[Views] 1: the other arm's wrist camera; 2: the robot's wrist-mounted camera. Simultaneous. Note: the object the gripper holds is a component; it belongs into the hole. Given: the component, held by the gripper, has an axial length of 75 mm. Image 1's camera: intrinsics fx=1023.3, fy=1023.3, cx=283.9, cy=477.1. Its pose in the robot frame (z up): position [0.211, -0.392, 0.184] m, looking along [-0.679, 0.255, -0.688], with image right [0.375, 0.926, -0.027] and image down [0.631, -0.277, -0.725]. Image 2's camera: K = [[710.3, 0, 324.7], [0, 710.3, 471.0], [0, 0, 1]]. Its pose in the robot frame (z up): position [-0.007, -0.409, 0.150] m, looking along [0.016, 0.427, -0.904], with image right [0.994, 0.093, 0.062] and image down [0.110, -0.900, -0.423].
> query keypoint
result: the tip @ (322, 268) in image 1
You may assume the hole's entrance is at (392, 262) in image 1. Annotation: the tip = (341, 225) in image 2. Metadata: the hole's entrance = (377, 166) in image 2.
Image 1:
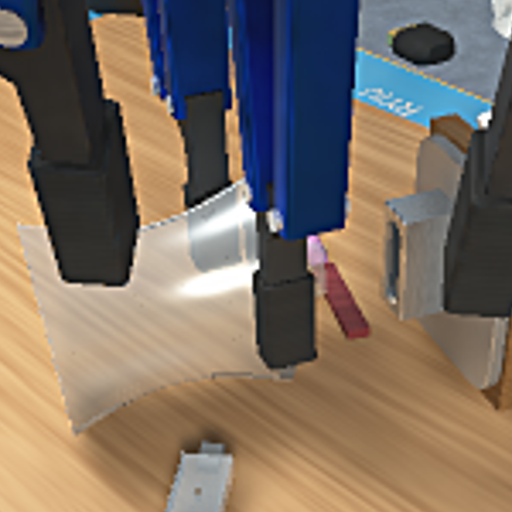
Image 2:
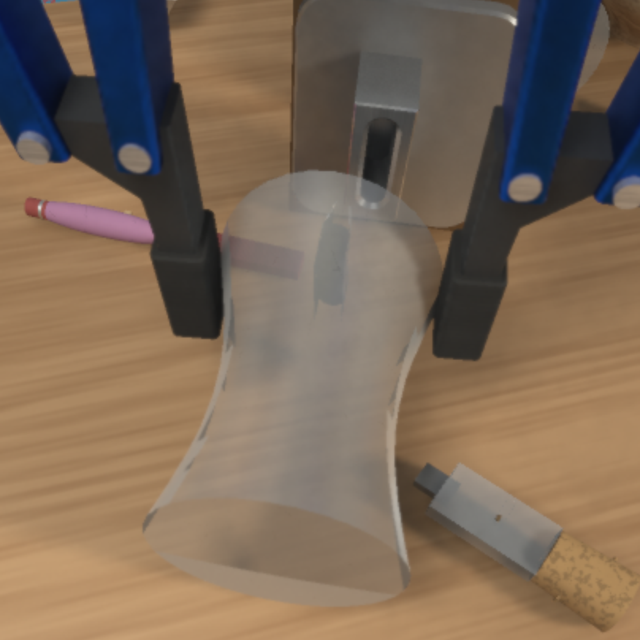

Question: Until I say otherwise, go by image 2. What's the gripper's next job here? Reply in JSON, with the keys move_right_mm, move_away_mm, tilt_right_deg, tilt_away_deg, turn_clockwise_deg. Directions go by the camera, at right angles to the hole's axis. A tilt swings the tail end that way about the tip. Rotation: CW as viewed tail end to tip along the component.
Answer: {"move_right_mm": 6.3, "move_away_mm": -0.9, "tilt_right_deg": 3, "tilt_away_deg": -2, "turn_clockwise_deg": 3}
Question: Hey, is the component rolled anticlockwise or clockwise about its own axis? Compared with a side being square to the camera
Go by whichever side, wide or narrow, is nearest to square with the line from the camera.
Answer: Anticlockwise
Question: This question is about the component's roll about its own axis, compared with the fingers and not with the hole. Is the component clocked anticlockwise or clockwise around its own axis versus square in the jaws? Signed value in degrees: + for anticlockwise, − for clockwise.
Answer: 0
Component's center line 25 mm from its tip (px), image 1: (233, 290)
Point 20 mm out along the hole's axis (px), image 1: (323, 279)
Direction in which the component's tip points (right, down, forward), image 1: [0.95, -0.26, 0.19]
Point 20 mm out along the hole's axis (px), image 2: (370, 235)
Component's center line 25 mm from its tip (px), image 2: (322, 322)
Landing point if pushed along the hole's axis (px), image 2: (348, 166)
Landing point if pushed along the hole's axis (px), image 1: (382, 254)
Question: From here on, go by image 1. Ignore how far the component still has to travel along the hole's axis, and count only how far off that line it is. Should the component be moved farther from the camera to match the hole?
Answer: No
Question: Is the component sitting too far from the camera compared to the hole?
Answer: Yes
